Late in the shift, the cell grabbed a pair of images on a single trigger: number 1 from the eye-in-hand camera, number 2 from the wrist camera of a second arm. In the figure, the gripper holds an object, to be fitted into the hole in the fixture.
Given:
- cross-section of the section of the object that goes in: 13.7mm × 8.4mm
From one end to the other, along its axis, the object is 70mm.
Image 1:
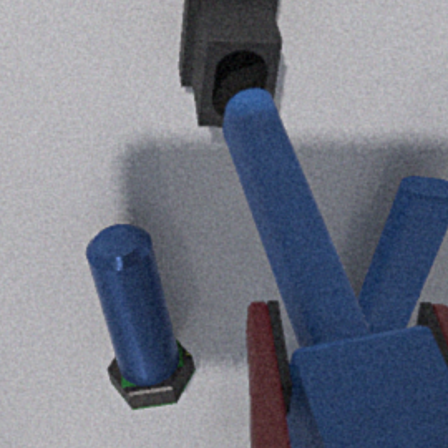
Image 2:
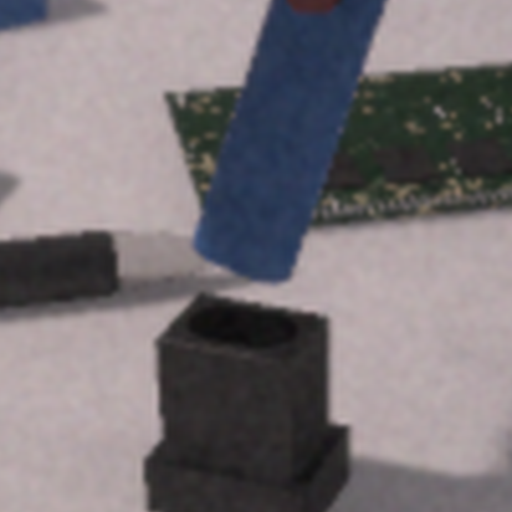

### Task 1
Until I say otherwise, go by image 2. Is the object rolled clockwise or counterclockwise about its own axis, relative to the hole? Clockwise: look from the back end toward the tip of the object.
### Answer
Counterclockwise
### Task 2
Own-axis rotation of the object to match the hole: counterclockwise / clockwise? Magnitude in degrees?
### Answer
3 deg clockwise
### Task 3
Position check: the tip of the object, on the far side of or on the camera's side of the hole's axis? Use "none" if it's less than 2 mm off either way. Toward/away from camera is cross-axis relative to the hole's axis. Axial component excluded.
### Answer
none
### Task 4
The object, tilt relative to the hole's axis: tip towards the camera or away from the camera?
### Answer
Towards
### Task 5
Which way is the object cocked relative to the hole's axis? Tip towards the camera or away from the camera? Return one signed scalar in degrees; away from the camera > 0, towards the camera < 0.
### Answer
-4
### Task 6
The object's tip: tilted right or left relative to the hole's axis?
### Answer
Left
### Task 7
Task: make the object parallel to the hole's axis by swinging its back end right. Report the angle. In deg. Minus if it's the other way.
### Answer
-19
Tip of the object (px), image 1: (246, 112)
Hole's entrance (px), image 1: (239, 86)
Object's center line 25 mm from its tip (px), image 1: (291, 230)
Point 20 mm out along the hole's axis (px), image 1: (253, 148)
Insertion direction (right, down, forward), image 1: [-0.03, -0.53, 0.85]
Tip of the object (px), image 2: (240, 264)
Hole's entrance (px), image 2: (242, 325)
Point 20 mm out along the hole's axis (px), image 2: (236, 187)
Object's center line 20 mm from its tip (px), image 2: (287, 122)
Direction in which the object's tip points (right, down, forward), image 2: [-0.32, 0.86, 0.39]
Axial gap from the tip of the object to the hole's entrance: 9.1 mm
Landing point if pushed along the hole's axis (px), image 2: (242, 325)
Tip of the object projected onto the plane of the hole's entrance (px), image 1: (239, 86)
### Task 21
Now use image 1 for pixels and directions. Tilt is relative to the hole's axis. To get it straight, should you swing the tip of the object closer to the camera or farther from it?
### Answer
farther
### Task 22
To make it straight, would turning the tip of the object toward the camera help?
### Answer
No
